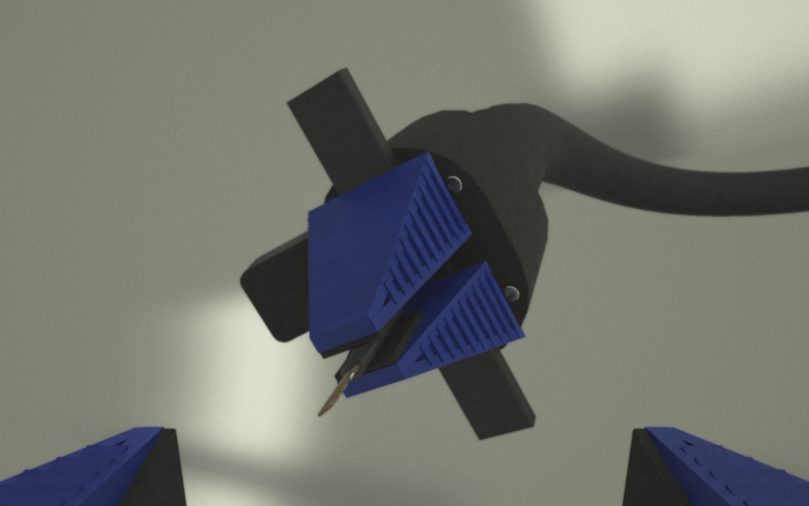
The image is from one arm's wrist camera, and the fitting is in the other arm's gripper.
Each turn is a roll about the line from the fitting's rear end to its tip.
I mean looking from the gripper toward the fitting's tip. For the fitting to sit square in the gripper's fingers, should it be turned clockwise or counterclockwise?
Counterclockwise
